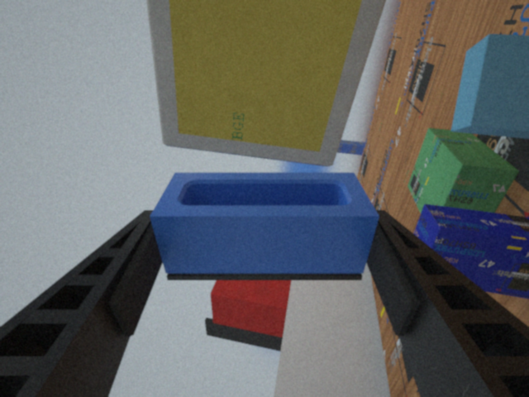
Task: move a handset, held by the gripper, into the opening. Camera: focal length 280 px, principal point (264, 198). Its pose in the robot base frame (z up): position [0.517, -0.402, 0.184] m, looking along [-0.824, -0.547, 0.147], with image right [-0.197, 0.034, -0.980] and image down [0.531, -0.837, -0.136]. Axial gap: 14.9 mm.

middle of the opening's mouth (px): (264, 191)
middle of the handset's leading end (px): (249, 149)
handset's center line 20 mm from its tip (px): (256, 81)
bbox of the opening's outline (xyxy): [182, 181, 348, 203]
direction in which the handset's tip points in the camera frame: [-0.12, 0.78, 0.62]
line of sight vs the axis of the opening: 58.5°
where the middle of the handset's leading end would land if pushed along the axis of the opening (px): (251, 191)
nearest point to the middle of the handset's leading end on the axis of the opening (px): (264, 149)
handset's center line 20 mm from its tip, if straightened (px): (247, 78)
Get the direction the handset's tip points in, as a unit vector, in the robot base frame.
[-0.07, -0.99, 0.11]
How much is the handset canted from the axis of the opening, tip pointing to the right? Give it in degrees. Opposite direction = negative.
-6.9
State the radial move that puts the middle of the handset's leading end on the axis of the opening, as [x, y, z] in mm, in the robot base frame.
[-0.8, 0.2, -4.4]
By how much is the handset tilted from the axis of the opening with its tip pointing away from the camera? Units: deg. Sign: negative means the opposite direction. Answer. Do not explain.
5.8
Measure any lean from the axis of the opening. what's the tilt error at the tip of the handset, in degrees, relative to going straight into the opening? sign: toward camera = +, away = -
-5.8°
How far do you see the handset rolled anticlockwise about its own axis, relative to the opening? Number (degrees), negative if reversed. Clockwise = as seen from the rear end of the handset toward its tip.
-1.9
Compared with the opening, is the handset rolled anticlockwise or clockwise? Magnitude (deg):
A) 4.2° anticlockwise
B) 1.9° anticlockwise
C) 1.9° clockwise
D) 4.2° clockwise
C
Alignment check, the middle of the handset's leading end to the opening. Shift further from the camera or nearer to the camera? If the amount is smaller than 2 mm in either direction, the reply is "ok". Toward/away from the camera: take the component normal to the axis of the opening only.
ok
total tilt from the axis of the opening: 9.1°
